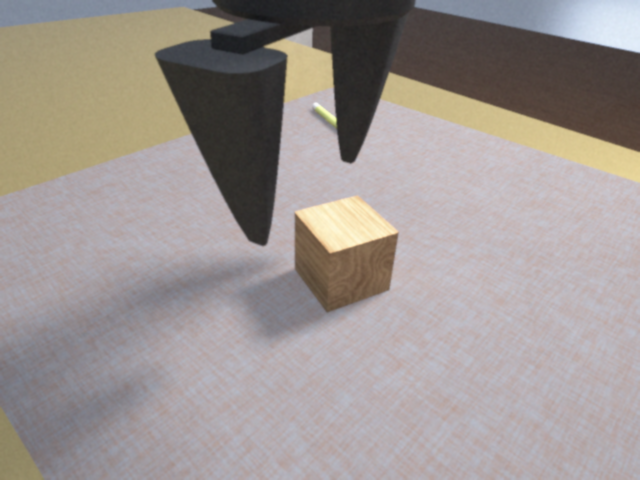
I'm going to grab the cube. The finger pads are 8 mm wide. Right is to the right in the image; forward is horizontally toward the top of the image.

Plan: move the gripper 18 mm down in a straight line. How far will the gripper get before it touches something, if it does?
All the way
